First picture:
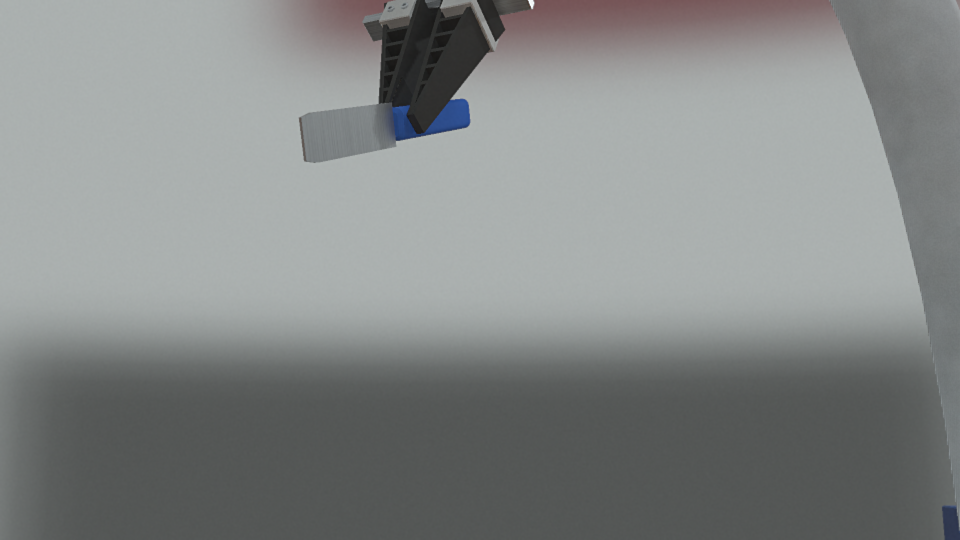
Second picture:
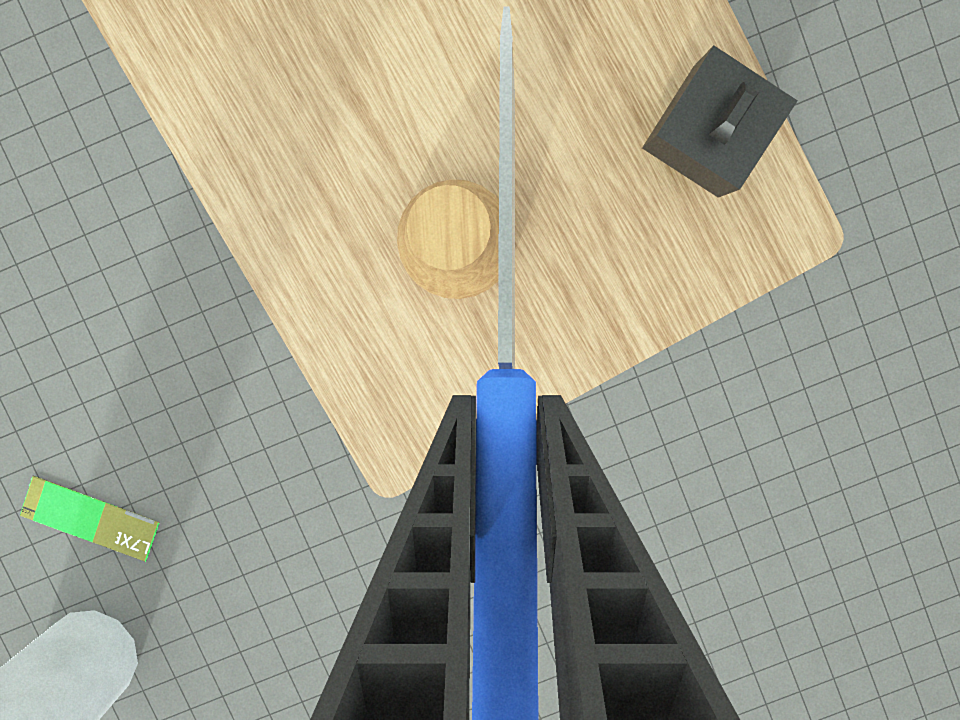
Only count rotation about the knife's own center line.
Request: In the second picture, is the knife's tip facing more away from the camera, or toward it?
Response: Away
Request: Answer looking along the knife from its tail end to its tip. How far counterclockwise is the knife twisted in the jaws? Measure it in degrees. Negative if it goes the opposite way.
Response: 4
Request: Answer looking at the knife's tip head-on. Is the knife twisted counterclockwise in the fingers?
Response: No
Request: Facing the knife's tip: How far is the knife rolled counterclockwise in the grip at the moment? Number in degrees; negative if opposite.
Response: -4
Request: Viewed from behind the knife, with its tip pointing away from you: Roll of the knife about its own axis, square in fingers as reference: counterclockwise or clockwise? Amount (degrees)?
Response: Counterclockwise, 4 deg
